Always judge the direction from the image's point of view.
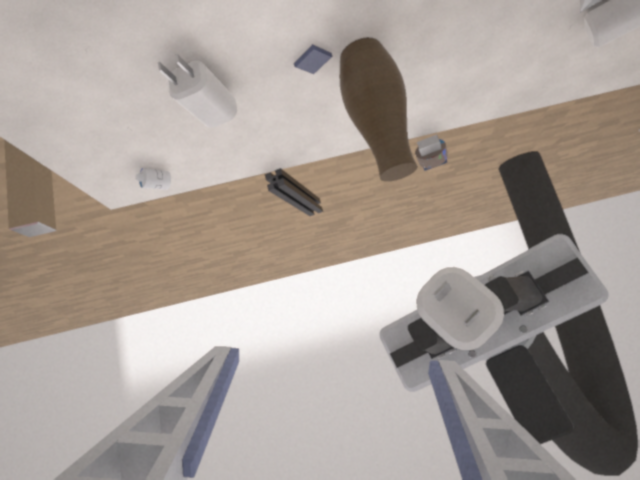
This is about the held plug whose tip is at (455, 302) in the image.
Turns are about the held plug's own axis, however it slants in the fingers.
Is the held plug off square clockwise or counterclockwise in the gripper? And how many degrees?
counterclockwise, 19°

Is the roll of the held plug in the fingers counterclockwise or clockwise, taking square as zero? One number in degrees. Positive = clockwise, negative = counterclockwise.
-19
